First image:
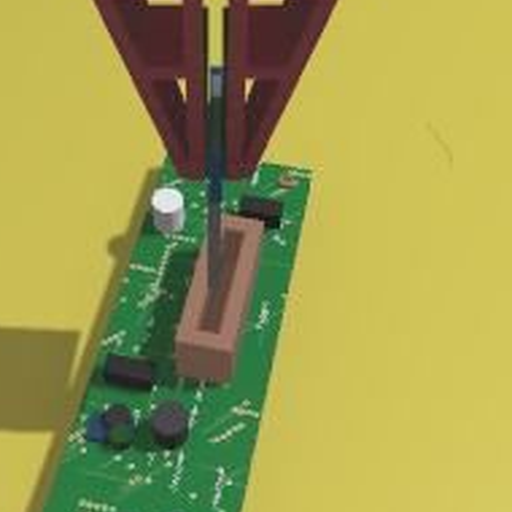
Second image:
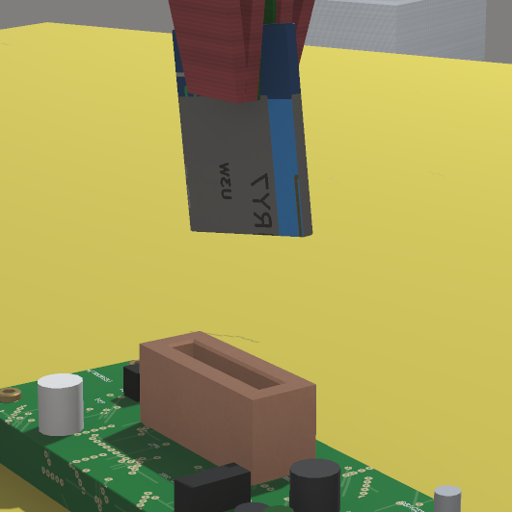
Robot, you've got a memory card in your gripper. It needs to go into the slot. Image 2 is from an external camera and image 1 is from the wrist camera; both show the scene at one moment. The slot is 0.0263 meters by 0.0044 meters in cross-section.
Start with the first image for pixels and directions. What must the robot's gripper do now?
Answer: Swing the memory card's top 8° toward the viewer, pivoting on its bottom. Turn it 13° clockwise, as seen from its top. Shift the memory card 1.7 mm to the right and 7.3 mm away from the viewer. Then slide it straight in.
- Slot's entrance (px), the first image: (221, 278)
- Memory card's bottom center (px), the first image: (213, 240)
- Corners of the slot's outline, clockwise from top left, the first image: (224, 227), (244, 231), (217, 332), (197, 328)
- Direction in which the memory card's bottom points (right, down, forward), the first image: [-0.02, 0.75, 0.66]
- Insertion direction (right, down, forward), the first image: [0.00, 0.65, 0.76]
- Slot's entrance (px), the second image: (224, 363)
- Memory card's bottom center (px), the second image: (250, 233)
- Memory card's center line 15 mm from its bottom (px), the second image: (241, 137)
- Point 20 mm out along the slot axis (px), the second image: (224, 243)
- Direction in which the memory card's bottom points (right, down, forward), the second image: [0.07, 0.99, 0.12]
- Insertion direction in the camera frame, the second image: [-0.03, 0.98, 0.21]
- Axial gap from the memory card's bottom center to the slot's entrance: 23.2 mm
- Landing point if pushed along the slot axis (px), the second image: (250, 375)
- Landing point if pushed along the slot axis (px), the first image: (213, 307)
